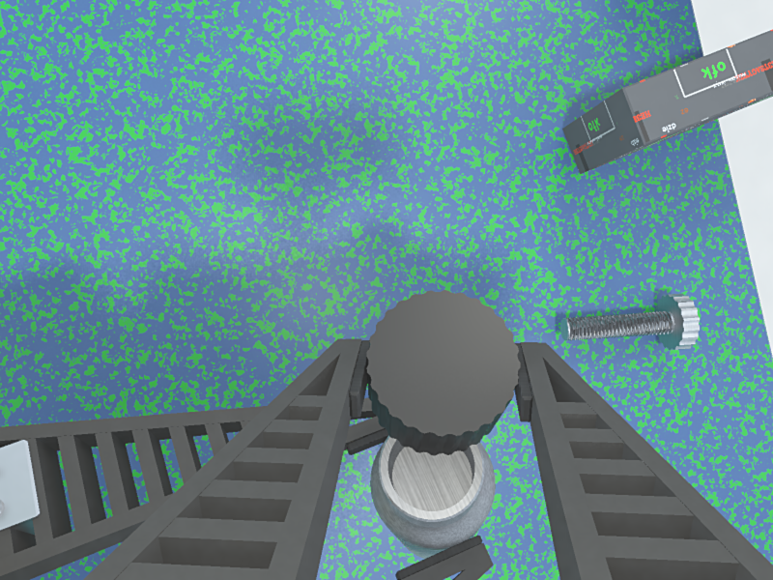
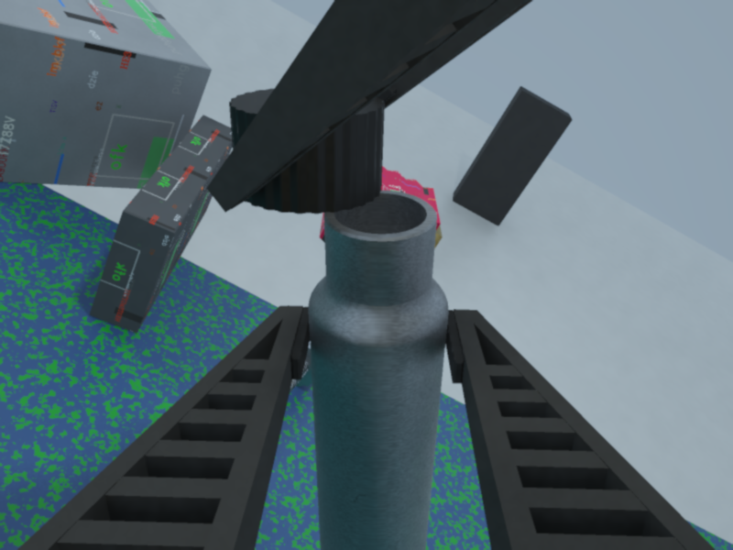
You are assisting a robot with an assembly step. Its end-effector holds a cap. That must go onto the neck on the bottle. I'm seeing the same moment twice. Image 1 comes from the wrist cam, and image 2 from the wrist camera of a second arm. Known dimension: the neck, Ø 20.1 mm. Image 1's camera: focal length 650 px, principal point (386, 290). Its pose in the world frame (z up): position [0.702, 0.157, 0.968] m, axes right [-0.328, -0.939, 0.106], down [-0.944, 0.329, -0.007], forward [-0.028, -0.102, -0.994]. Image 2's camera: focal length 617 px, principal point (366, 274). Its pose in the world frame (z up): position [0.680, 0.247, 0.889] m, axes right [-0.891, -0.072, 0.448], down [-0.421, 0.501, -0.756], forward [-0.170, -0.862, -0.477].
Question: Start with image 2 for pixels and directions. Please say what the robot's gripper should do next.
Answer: Tilt the cap's tail end 5° nearer to the camera, pivoting on its leading end. Move the cap 12.8 mm to the right and 7.9 mm nearer to the camera. Then slide it straight on.
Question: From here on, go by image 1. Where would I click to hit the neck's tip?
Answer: (431, 465)
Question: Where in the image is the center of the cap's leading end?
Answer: (436, 386)
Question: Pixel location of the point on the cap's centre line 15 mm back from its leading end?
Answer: (442, 361)
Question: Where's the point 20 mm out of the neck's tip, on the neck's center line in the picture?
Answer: (429, 445)
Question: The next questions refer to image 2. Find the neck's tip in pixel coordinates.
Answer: (380, 212)
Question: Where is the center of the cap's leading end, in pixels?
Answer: (309, 187)
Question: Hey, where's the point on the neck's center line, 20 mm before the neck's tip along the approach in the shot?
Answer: (382, 99)
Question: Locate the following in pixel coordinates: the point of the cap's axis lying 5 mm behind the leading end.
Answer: (308, 161)
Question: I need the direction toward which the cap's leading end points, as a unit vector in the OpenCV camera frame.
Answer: [-0.02, 0.89, 0.45]
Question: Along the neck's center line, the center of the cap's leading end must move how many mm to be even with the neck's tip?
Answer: 1.3 mm
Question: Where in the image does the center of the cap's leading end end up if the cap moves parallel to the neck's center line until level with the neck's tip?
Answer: (309, 194)
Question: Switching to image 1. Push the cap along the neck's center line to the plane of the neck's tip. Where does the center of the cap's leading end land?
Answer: (436, 388)
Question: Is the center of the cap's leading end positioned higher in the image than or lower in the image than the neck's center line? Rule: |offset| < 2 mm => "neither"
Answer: Higher
